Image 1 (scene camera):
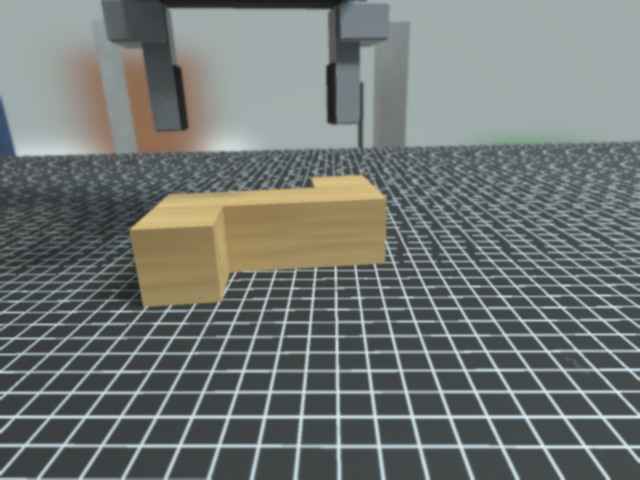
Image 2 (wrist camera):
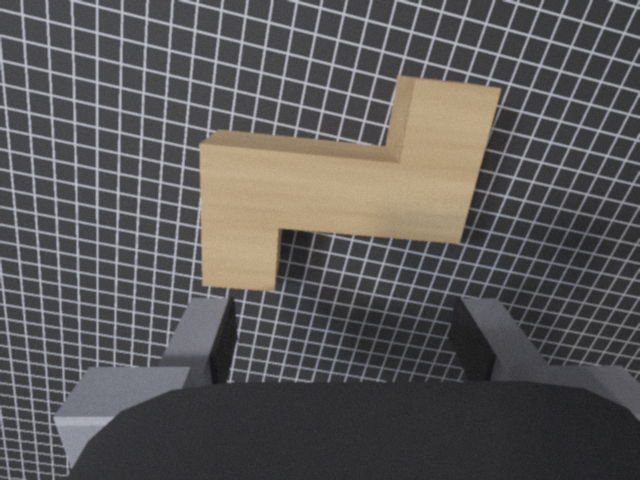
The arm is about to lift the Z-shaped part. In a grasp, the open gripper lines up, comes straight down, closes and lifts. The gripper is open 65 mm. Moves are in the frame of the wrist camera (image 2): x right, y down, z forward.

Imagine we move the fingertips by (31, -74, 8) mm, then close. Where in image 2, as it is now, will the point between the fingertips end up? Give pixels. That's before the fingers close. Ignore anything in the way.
(439, 83)

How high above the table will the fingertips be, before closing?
16 mm

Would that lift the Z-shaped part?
Yes

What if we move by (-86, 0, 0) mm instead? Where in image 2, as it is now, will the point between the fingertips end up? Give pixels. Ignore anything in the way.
(59, 317)

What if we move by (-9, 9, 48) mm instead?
(316, 316)
